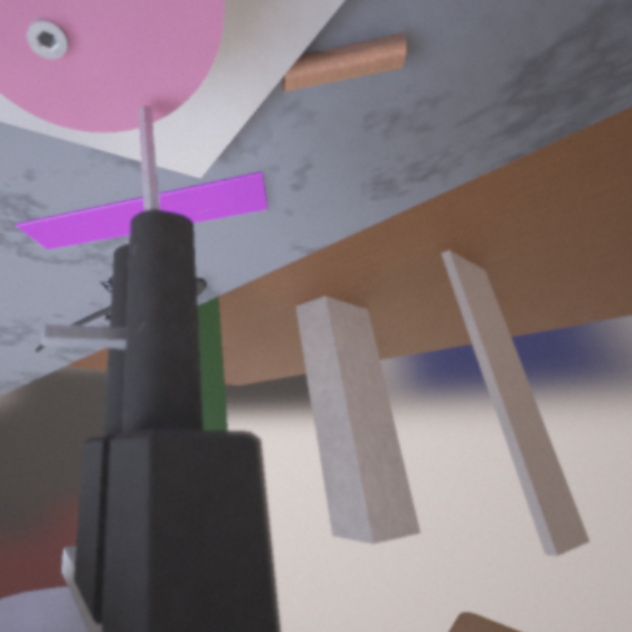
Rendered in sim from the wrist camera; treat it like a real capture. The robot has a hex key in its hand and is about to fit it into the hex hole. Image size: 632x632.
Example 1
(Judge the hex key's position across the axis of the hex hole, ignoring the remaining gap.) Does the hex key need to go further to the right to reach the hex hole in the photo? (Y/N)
N
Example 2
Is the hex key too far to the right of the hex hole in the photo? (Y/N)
Y
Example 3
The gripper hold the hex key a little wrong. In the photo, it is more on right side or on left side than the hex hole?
Right side
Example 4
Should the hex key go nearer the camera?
Yes
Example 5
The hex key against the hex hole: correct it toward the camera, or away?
toward the camera
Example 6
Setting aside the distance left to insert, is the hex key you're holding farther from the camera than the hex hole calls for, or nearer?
Farther
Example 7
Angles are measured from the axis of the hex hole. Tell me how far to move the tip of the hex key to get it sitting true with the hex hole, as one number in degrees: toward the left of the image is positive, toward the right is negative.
-3°
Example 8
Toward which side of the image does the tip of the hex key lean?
Left
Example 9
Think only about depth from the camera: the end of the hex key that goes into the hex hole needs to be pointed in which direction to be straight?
Toward the camera
